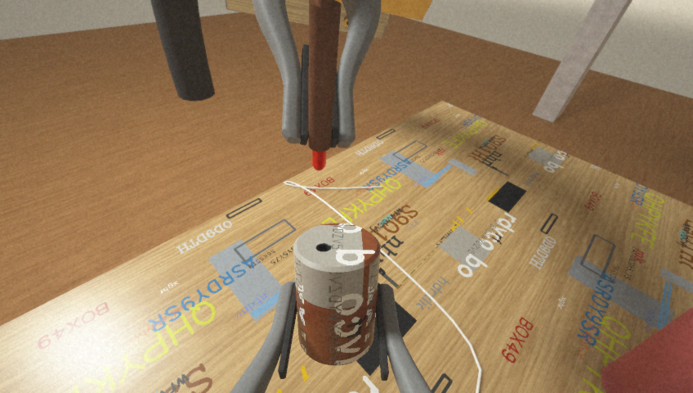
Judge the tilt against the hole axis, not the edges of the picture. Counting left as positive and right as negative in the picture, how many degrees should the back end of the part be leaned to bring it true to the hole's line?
2.6°
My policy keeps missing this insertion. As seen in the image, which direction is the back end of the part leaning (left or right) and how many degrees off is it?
Right, 2.6 degrees
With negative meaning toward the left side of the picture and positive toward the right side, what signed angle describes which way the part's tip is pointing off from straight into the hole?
-2.6°
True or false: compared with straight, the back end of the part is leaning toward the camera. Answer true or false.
true
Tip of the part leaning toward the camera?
No
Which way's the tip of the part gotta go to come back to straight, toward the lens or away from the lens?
Toward
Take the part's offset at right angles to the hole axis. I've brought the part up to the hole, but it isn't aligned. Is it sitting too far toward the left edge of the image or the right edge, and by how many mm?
The left edge, 1.1 mm
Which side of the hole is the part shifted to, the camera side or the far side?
The far side, 6.1 mm.
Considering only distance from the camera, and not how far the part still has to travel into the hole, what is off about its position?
It is too far from the camera
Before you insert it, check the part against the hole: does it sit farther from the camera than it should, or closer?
Farther
